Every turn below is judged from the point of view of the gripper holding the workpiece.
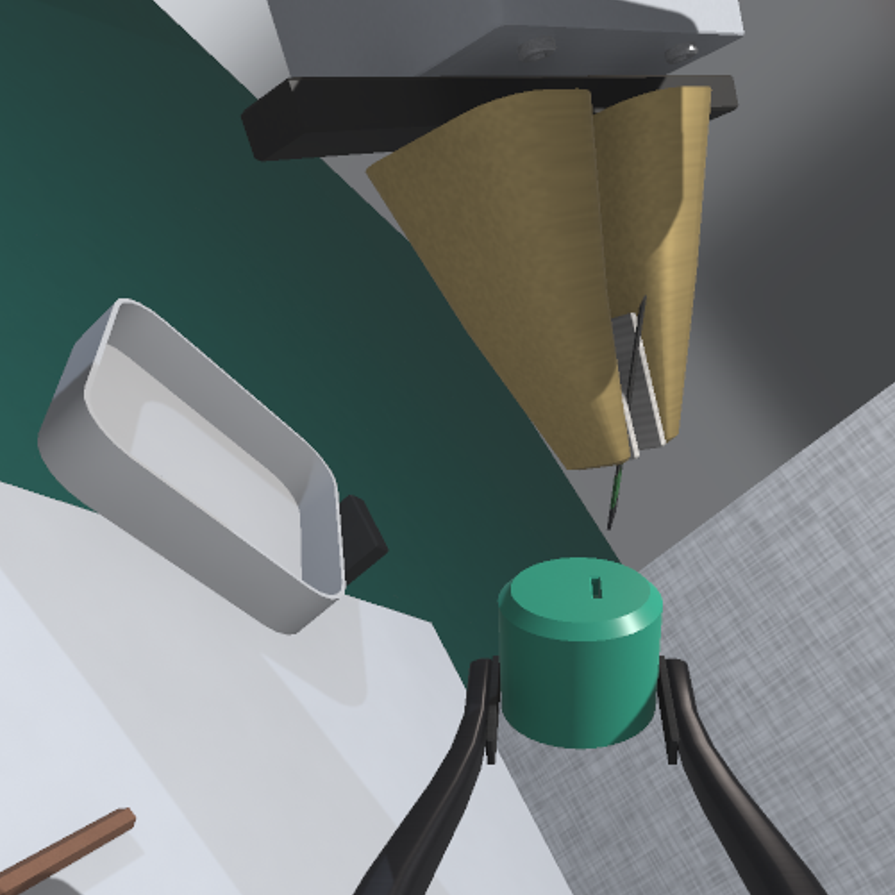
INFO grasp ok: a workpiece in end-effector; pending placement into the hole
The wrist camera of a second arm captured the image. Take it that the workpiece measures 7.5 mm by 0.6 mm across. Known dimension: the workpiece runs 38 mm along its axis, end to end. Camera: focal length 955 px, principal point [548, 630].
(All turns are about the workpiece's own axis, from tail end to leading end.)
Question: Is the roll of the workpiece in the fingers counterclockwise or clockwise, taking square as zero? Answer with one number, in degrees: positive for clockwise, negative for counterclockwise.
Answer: -29.0
